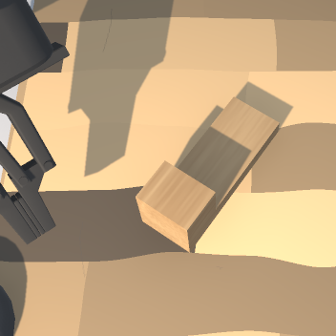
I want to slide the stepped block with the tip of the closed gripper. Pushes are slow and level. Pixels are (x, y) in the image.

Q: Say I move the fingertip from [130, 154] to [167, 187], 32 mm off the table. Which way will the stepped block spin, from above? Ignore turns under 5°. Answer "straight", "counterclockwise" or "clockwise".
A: counterclockwise
